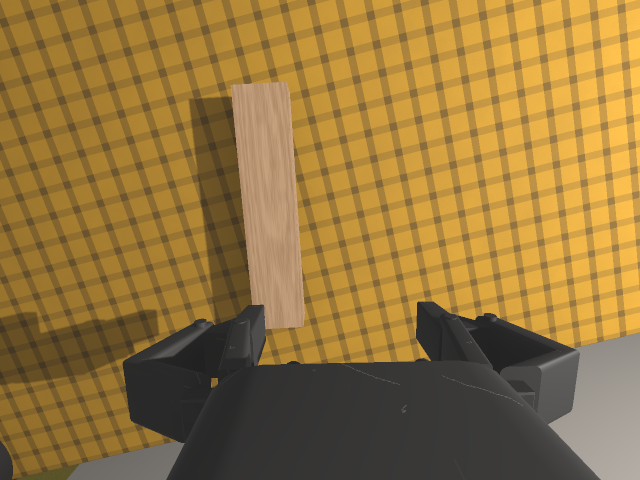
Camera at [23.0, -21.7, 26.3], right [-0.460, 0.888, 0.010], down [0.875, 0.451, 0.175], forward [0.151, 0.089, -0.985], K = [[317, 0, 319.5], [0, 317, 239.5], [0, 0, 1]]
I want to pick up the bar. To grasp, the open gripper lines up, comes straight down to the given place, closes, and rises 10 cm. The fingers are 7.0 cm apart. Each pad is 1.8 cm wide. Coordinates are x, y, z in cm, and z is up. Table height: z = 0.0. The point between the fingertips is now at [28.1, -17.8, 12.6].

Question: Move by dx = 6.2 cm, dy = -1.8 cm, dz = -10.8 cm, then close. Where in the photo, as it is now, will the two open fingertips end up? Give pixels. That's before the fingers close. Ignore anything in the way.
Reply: [233, 319] and [318, 317]

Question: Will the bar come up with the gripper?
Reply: Yes
